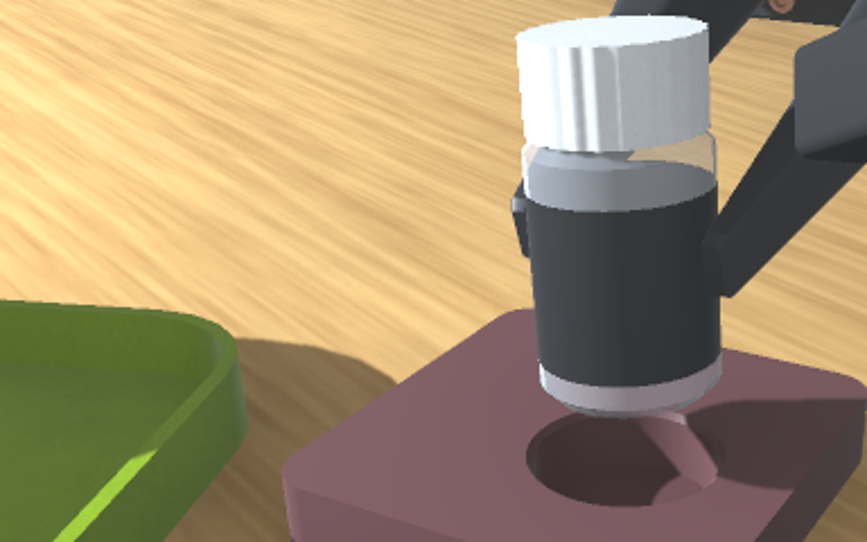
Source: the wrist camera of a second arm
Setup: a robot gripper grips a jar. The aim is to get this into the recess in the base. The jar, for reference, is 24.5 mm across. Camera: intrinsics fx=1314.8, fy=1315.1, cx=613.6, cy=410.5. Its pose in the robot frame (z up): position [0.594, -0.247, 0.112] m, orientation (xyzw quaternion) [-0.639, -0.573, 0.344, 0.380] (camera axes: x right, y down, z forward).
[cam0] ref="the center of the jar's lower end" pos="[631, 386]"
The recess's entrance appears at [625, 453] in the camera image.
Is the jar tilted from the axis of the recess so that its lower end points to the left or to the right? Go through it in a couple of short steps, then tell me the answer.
Lower end at [631, 386]
30 mm back along its center line: [619, 169]
If it were straight, that would be at [632, 173]
The difference has a component of 12.4 px to the left
At about 7.95 px/mm, that's 12.4 / 7.95 = 1.6 mm
Its tail end leans asin(1.6 / 30) = 3° that way, so its lower end points to the right
=> right
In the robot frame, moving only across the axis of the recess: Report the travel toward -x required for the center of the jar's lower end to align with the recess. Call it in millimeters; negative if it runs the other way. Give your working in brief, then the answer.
Move to the right ≈ -0.8 mm, along [0.12, 0.99, 0.00]
Move further from the camera ≈ -3.7 mm, along [-0.99, 0.12, 0.00]
x: -0.8 × 0.12 + -3.7 × -0.99 = 3.6 mm
=> -3.6
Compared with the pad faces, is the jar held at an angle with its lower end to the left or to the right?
right
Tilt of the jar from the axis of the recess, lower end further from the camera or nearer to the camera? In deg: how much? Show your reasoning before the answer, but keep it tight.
If it were straight, the jar would be seen about 63° from end-on
It's seen about 66° from end-on
Its tail end leans 66 - 63 = 3° further from the camera, so its lower end points nearer to the camera
=> 3° nearer
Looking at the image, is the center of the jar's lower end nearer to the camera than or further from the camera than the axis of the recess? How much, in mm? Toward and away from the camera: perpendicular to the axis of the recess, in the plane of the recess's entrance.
3.7 mm further
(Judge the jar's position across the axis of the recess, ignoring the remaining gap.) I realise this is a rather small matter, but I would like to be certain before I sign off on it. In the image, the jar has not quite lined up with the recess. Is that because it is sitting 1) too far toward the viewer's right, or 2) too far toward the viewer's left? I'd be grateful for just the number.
1
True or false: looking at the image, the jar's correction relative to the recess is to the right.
False
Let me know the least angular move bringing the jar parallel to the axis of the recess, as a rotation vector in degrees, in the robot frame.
[-3, 4, 0]
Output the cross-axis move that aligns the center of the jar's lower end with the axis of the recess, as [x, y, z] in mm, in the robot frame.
[3.6, -1.2, 0.0]
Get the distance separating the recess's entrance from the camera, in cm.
18.0 cm
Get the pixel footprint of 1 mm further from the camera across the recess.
3.7
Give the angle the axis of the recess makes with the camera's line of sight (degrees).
60
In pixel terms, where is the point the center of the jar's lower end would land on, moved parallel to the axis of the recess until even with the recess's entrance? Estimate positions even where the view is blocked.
[631, 439]
